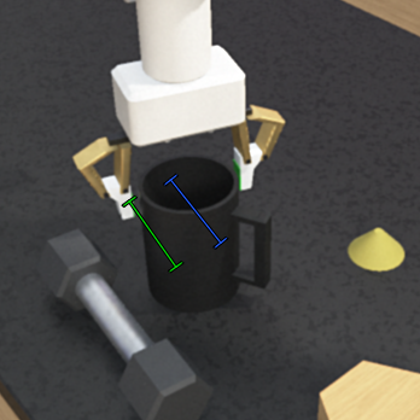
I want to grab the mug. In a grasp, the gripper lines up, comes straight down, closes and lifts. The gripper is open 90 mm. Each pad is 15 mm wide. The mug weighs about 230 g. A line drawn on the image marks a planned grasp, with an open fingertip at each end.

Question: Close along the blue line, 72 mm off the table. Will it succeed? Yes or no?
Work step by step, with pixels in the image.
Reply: Open fingertips: (170, 179) and (220, 242)
Way in: clear.
The fingers overlap it by 28 mm from their tips.
Width at the pads: 75 mm
Once gripped, the pads press on it head-on.
Weight: about 230 g
Center of mass: (198, 242), 5 mm horizontally from the middle of where it's gripped
The pads can hold that.
Answer: Yes
